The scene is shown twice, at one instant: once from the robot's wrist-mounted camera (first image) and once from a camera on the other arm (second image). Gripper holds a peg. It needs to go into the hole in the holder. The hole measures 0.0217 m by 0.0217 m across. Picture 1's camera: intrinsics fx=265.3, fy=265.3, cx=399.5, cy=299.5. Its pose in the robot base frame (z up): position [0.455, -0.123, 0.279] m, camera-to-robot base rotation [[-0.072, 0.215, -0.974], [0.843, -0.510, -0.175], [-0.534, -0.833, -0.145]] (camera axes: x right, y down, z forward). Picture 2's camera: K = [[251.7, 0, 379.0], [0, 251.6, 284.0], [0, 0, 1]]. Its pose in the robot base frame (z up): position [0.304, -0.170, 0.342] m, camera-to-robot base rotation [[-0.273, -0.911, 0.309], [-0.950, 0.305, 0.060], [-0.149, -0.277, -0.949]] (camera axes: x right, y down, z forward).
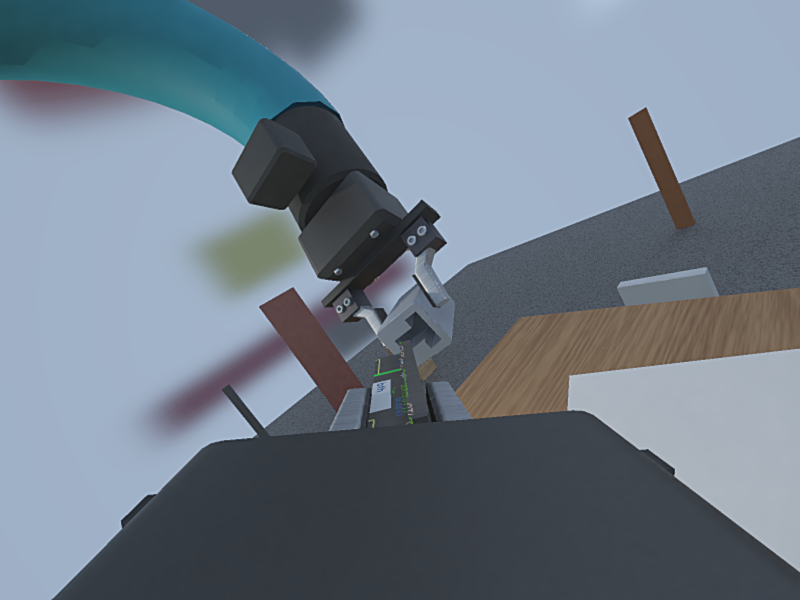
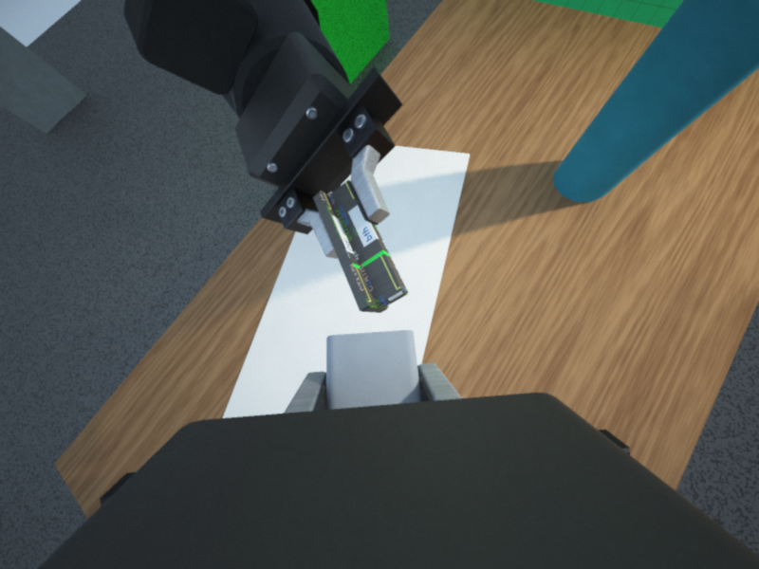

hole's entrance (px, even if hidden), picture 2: (367, 337)
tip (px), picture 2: (388, 303)
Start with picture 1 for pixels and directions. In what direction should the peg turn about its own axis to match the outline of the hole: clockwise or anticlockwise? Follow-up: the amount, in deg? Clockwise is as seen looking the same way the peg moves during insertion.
30° anticlockwise
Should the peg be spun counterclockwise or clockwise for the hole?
Counterclockwise
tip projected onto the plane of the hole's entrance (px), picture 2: (390, 336)
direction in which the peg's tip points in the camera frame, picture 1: [-0.04, -0.15, 0.99]
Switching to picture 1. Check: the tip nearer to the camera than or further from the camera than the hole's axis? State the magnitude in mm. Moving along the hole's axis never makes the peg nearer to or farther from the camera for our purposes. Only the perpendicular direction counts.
8.8 mm further
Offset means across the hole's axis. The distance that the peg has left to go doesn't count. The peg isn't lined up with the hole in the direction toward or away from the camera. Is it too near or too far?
Too far
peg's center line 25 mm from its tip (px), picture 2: (366, 256)
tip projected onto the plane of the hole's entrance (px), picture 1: (402, 346)
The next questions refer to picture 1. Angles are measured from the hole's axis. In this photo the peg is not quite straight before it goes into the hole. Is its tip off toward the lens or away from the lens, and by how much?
Away from the lens, 16°
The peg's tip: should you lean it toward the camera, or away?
toward
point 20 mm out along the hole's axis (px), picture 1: (407, 356)
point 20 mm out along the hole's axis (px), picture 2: (364, 292)
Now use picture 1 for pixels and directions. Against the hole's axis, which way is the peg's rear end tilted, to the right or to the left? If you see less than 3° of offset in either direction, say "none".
right
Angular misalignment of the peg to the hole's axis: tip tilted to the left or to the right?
left
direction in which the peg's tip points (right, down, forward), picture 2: [0.39, 0.86, -0.32]
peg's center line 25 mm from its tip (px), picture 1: (397, 383)
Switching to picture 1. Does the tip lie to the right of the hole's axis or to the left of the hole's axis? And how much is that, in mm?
4.5 mm left
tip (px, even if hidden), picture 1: (396, 361)
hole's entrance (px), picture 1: (414, 337)
